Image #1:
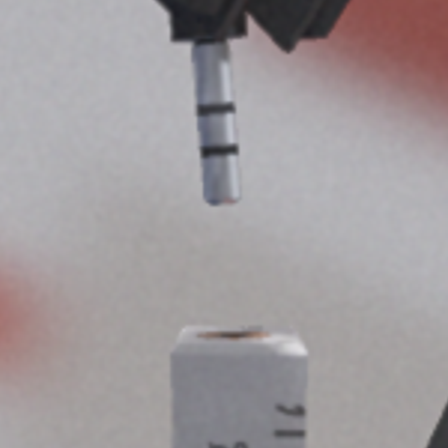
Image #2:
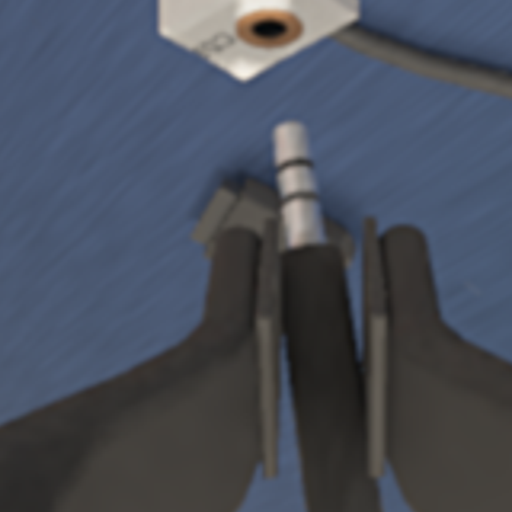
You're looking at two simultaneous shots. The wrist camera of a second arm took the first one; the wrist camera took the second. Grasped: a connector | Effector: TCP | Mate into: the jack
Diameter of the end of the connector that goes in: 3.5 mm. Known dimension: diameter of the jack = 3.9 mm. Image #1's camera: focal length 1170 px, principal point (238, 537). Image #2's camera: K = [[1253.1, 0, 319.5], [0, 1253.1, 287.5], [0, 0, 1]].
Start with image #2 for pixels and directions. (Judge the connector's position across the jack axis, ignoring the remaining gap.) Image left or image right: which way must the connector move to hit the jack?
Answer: Image left
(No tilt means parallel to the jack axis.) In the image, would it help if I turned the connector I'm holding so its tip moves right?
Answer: Yes
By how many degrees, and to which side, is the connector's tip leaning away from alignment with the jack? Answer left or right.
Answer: 6 degrees, left
